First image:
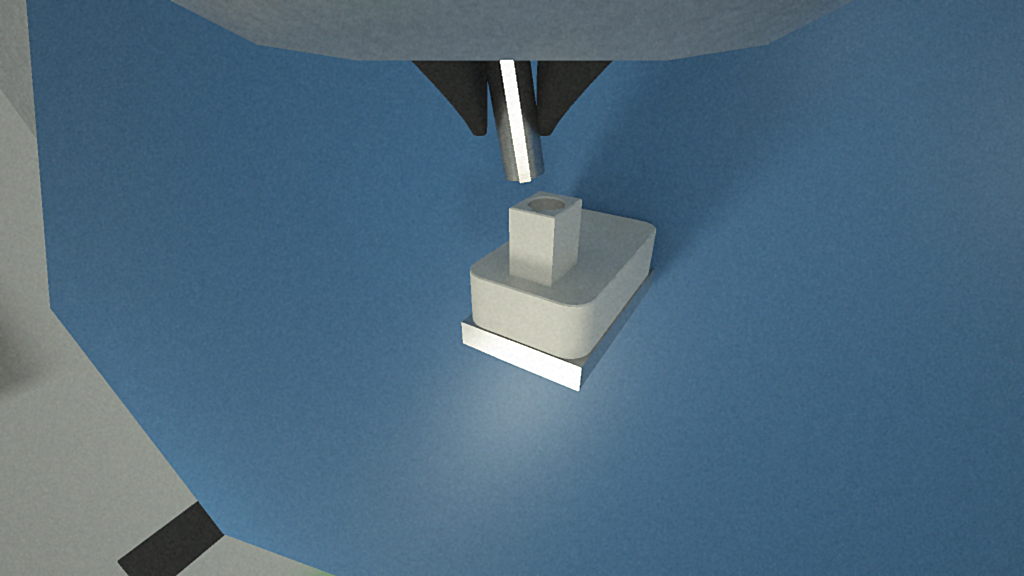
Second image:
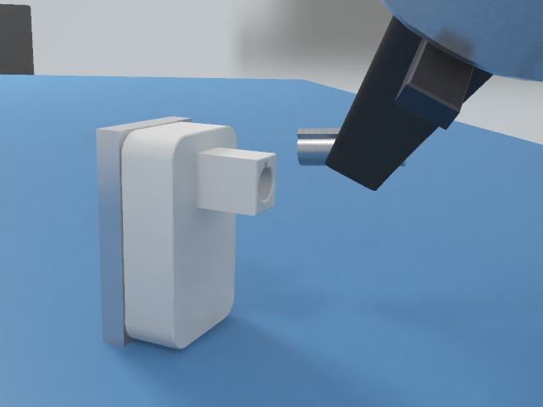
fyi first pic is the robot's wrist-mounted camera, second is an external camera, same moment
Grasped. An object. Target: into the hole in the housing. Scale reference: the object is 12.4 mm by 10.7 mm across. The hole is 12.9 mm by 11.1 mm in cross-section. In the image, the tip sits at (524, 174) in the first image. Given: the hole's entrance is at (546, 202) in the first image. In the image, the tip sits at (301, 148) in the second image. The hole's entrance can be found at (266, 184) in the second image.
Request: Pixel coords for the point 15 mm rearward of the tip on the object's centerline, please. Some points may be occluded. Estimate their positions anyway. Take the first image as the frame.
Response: (515, 114)
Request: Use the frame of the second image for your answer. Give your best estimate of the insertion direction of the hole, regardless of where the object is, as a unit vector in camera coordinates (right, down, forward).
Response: [-0.90, -0.13, 0.41]
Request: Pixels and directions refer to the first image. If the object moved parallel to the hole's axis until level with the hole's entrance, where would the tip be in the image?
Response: (524, 216)
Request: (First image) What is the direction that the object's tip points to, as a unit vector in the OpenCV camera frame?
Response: [0.16, 0.86, 0.49]
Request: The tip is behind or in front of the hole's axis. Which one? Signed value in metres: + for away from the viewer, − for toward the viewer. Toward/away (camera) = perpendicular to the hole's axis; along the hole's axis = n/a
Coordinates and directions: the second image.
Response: -0.0023
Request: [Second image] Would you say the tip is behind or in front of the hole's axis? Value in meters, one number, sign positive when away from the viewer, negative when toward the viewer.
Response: -0.0023
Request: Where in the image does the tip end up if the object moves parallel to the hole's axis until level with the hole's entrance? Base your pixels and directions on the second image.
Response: (267, 145)
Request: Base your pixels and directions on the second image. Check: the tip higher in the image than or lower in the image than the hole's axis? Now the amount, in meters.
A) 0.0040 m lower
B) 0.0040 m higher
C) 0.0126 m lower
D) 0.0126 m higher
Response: D
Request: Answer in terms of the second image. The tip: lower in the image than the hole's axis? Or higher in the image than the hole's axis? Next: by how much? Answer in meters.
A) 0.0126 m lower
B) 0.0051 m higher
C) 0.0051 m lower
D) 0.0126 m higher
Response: D
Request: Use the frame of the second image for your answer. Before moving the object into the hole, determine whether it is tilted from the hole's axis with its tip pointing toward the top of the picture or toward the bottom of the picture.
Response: Down
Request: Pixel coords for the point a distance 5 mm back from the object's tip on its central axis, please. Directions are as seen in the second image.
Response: (316, 148)
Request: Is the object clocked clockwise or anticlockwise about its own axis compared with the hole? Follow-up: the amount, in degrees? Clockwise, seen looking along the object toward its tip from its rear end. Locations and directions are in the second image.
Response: Anticlockwise, 32 degrees
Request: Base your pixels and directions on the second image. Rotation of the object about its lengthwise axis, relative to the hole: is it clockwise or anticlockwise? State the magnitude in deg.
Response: Anticlockwise, 32 degrees
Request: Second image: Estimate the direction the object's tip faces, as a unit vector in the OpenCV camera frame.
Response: [-0.96, -0.02, 0.29]
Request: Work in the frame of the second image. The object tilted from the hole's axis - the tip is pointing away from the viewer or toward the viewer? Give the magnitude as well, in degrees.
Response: Toward, 8 degrees
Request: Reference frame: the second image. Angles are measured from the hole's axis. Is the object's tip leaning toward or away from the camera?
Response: It's leaning toward the camera.
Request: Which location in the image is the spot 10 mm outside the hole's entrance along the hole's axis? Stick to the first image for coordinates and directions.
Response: (548, 169)
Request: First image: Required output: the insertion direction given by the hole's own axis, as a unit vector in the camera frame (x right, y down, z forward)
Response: [0.00, 0.86, 0.51]
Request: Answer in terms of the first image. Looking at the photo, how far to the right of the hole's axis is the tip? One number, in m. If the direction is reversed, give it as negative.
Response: -0.0064
